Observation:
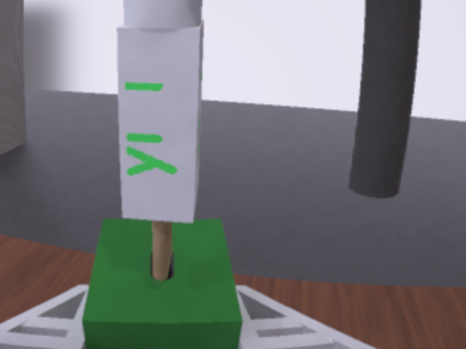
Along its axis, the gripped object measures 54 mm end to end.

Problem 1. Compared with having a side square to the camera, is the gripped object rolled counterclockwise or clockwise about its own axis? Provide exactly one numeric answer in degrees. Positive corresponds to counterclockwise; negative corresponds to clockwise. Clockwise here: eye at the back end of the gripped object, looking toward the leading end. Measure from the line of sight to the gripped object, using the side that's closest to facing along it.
-7
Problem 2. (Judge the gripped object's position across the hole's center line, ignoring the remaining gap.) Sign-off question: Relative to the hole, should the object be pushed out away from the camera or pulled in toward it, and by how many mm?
Out away from the camera, 4 mm
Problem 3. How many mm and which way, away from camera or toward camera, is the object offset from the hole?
4 mm toward the camera.
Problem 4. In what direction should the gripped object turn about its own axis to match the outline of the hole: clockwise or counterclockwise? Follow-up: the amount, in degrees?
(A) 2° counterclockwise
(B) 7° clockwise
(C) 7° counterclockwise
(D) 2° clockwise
C
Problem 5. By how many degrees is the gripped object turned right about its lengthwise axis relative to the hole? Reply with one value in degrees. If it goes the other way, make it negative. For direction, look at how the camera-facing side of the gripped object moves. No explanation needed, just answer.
-7
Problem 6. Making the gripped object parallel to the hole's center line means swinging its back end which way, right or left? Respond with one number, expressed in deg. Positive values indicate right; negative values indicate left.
0
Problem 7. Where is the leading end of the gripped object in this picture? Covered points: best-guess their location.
(162, 266)
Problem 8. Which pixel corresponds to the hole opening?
(162, 263)
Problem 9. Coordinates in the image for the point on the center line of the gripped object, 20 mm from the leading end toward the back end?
(163, 73)
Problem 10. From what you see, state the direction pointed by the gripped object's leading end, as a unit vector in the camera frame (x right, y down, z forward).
[-0.01, 0.94, 0.34]
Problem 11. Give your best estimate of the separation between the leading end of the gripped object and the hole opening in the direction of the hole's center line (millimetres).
3 mm
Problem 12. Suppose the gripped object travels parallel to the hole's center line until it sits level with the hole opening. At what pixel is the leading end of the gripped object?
(162, 284)
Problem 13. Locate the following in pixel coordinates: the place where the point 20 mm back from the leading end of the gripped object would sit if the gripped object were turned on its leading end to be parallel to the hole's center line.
(163, 73)
